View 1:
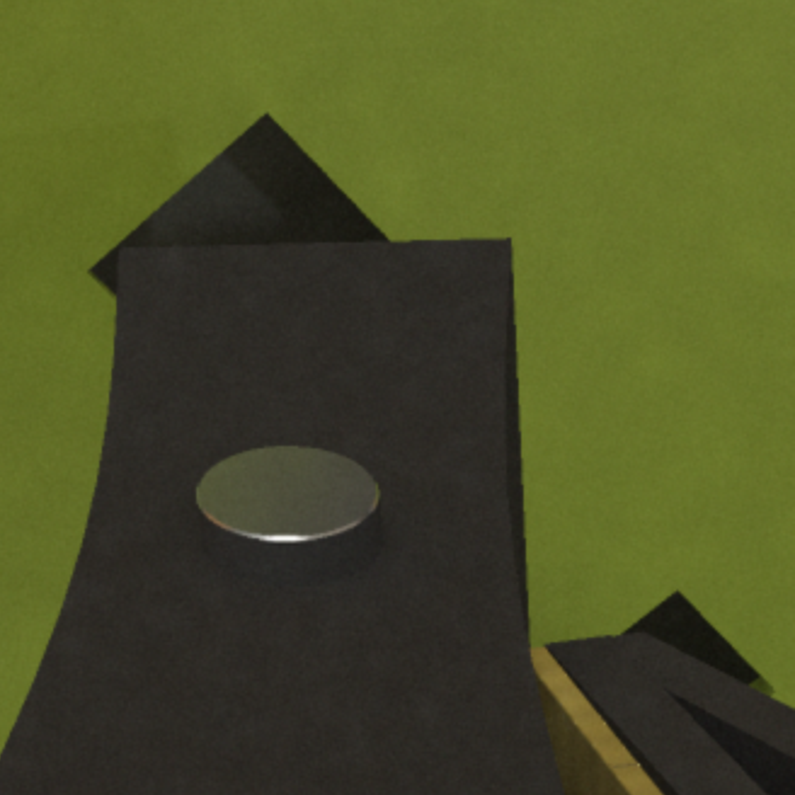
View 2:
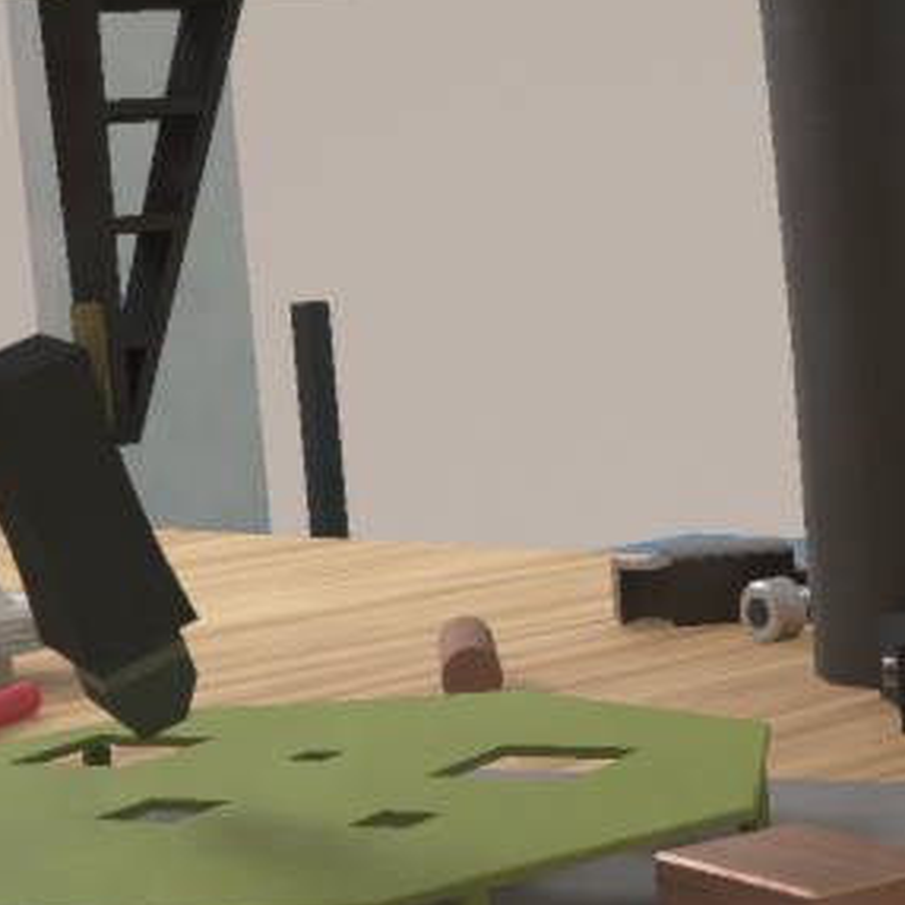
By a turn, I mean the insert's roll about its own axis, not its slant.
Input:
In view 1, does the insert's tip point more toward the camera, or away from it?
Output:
Away
